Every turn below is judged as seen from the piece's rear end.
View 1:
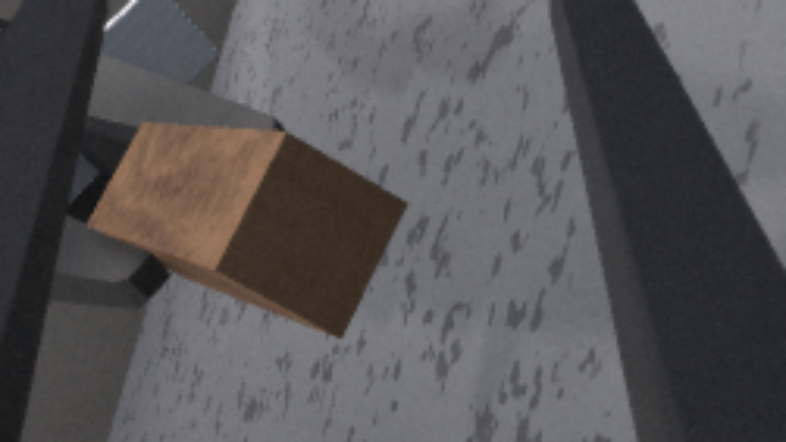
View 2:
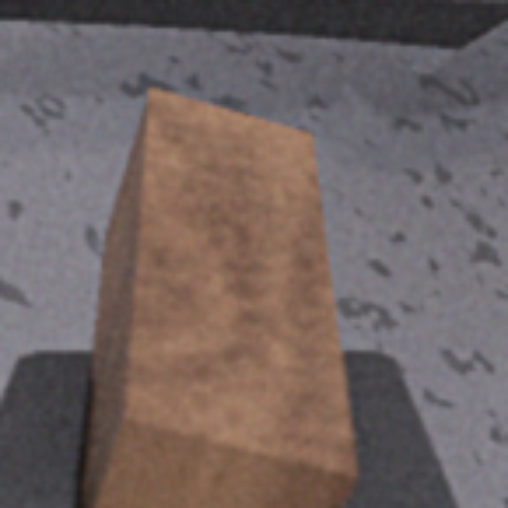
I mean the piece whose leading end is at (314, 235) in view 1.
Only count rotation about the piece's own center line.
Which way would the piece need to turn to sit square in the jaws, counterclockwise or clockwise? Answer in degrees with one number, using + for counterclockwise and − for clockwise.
17
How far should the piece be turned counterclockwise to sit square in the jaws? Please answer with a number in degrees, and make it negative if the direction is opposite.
17
